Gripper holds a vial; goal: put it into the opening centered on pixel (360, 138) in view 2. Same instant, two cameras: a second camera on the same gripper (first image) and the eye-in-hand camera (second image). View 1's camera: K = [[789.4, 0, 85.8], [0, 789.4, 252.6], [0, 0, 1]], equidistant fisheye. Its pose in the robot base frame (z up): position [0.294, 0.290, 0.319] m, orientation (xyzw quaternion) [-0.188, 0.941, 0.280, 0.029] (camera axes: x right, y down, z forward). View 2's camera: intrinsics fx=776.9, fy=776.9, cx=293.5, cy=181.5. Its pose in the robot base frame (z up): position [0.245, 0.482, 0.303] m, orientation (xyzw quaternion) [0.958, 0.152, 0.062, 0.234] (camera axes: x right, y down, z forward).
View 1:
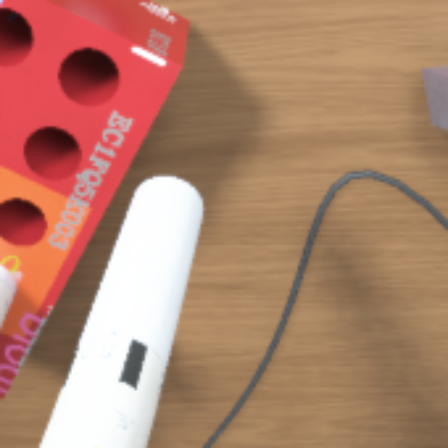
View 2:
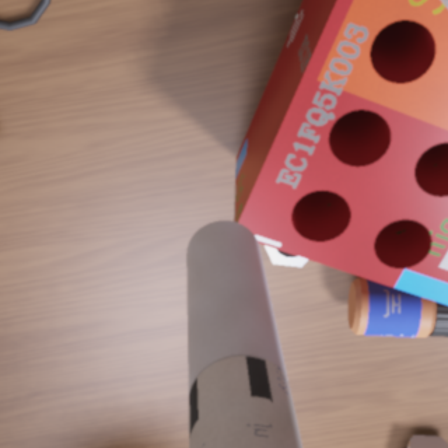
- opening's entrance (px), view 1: (52, 153)
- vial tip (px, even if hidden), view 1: (168, 205)
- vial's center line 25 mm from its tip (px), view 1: (150, 265)
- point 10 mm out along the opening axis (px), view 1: (45, 167)
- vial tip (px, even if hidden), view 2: (223, 252)
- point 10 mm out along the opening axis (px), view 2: (364, 153)
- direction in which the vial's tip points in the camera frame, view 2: [-0.13, -0.36, 0.92]
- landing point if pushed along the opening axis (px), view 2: (228, 170)
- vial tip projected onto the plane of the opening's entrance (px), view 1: (178, 137)
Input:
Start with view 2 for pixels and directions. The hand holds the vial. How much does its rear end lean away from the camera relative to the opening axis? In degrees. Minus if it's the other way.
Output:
-6
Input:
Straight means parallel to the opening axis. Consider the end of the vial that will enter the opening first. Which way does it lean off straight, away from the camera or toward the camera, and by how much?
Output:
Away from the camera, 6°
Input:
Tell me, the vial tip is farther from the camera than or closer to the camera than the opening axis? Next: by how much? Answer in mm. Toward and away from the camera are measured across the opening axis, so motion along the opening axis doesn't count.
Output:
6 mm farther
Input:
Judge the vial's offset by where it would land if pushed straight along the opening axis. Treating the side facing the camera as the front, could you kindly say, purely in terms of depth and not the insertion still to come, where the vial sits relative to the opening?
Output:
Behind it
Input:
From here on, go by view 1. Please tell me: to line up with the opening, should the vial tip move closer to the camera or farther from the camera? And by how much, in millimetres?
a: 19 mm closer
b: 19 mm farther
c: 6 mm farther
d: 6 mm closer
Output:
b
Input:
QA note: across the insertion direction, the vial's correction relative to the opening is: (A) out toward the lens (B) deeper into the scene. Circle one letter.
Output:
B
